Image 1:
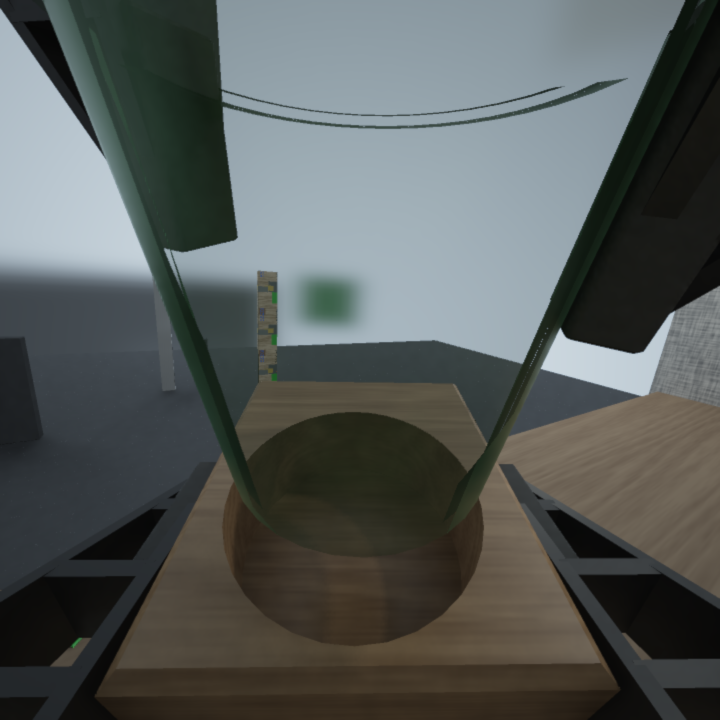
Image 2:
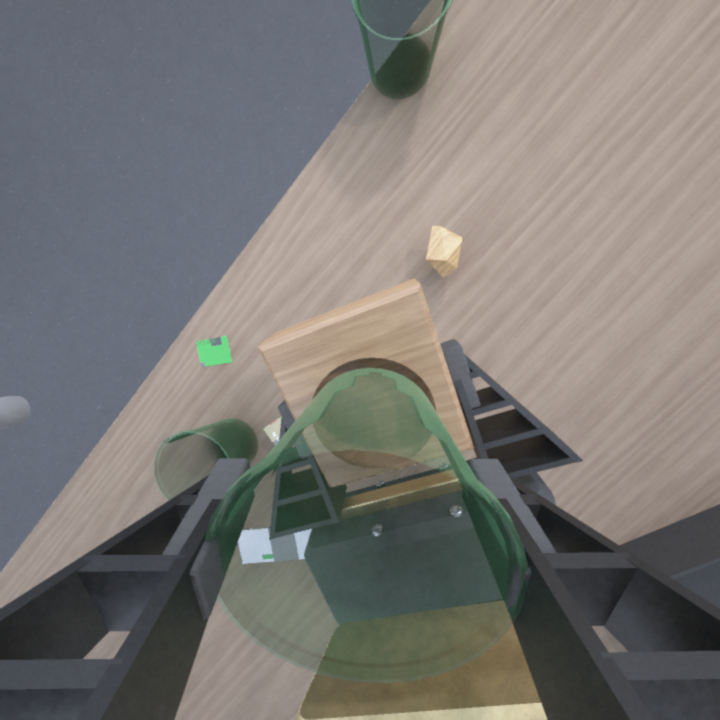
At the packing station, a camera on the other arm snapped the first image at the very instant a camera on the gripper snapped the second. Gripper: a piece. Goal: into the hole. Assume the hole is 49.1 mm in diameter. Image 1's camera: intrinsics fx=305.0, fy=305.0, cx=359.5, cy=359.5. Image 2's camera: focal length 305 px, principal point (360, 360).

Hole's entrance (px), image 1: (354, 487)
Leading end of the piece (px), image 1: (359, 435)
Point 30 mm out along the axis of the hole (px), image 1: (357, 353)
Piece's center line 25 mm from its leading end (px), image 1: (363, 307)
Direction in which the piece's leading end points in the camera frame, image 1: [-0.03, 0.89, 0.45]
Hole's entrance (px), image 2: (372, 416)
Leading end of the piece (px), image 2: (371, 427)
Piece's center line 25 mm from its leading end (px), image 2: (367, 474)
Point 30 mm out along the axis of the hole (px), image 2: (369, 467)
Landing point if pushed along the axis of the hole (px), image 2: (372, 411)
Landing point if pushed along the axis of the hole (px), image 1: (358, 478)
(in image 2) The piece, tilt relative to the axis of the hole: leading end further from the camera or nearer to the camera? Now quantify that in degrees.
1° further
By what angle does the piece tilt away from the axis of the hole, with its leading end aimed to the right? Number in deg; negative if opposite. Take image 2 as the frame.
0
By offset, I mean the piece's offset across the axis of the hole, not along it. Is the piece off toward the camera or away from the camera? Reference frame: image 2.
toward the camera
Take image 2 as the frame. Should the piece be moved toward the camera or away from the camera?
away from the camera
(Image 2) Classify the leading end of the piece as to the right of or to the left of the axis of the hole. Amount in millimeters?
0.2 mm left
